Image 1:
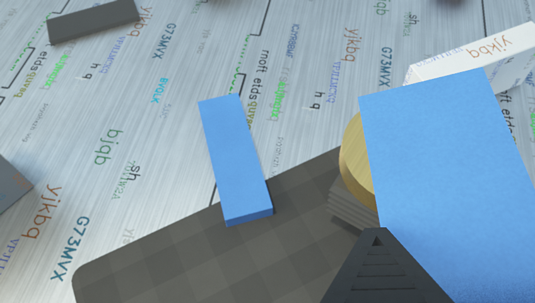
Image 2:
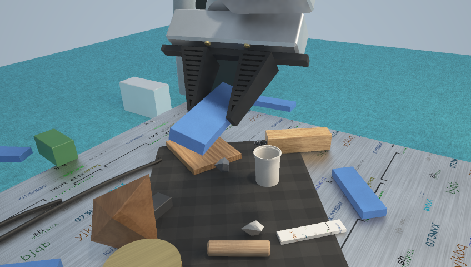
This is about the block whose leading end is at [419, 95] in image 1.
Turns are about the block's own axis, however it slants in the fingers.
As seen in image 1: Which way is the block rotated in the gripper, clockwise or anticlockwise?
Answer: Anticlockwise
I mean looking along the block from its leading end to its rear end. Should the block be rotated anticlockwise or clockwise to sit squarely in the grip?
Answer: Anticlockwise
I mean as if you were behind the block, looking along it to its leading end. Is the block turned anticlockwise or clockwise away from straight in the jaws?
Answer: Anticlockwise
